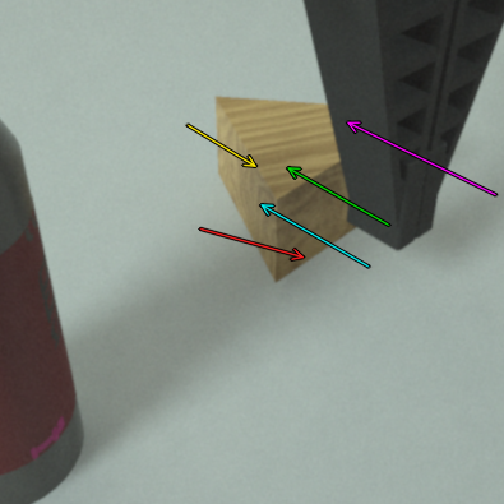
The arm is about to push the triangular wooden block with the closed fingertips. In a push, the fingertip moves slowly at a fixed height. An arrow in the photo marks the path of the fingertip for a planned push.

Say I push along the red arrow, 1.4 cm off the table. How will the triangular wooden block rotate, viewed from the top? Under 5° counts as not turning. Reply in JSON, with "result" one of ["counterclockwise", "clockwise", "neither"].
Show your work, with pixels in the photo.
The push goes from [200, 228] to [302, 257].
In the photo, it goes mostly right.
The center of mass is at [303, 173]. Projected to the push's height, it's at [303, 180].
The push's line passes below the center of mass.
Pushing right, below the center of mass, turns it counterclockwise.
Answer: {"result": "counterclockwise"}
